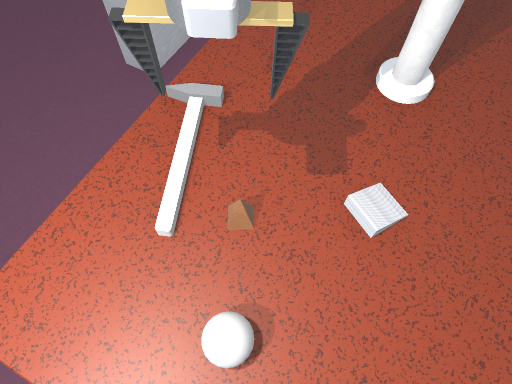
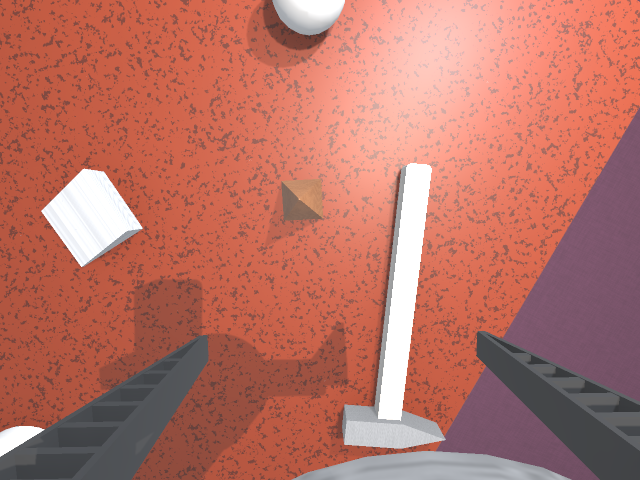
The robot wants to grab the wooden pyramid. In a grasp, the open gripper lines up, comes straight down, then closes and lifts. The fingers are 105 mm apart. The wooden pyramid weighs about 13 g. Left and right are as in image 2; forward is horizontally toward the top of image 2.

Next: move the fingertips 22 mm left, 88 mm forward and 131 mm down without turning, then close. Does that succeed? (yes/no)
no

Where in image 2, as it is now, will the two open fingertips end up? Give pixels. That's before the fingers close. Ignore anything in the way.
(231, 160) and (370, 159)
